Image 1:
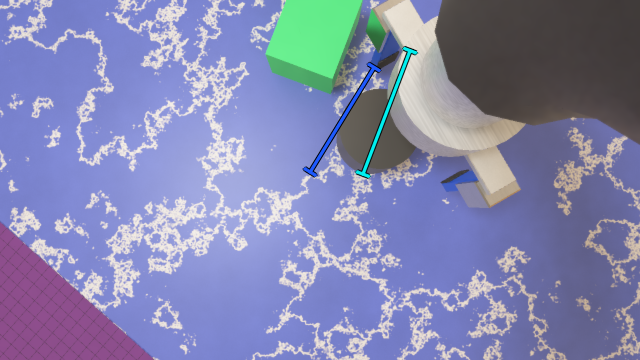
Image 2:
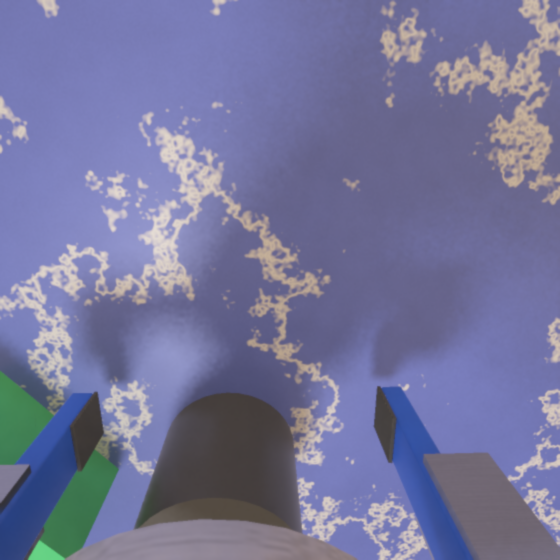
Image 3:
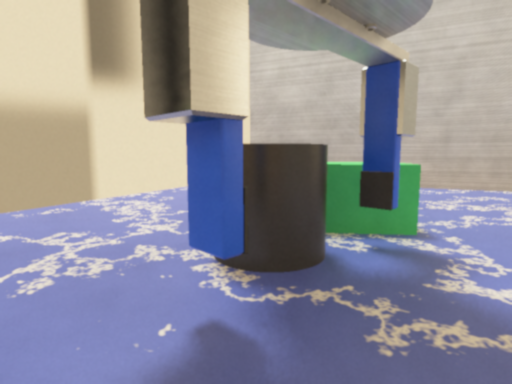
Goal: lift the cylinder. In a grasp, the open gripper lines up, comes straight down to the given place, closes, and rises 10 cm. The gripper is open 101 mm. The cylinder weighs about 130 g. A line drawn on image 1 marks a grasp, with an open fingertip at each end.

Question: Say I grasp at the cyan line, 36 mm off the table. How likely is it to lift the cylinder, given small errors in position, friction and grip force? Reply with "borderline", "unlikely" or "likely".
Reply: likely

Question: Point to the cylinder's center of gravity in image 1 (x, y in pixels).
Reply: (374, 134)
